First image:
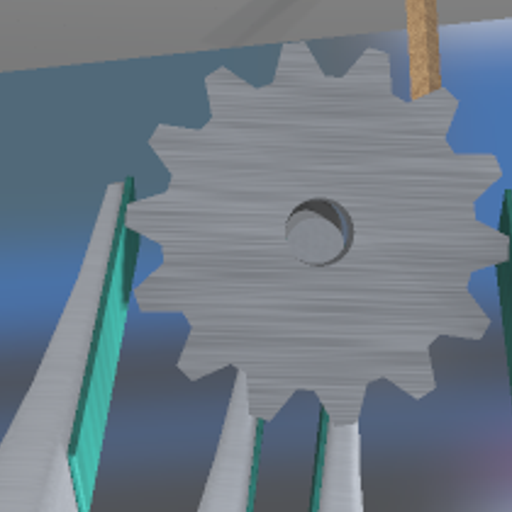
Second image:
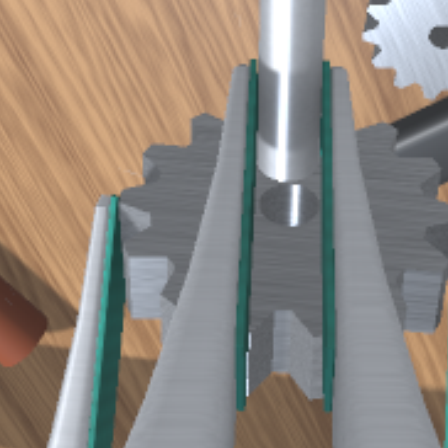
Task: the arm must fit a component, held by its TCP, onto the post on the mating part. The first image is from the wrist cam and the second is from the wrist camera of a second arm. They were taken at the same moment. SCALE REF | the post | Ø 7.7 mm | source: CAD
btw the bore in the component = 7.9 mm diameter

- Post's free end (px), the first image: (315, 246)
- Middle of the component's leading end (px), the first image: (315, 231)
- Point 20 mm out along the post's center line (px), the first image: (319, 254)
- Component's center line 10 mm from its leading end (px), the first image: (319, 232)
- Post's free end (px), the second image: (287, 161)
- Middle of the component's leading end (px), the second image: (289, 204)
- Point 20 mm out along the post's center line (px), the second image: (283, 277)
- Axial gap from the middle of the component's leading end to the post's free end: 9.1 mm
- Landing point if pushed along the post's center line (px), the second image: (291, 150)
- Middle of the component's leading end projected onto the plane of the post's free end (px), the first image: (313, 229)

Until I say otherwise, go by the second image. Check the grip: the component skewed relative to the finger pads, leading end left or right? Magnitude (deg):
2° right

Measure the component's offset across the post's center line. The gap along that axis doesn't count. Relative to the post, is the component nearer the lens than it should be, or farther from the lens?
Farther

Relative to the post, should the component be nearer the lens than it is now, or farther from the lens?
Nearer

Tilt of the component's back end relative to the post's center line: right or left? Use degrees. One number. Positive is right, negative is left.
-1
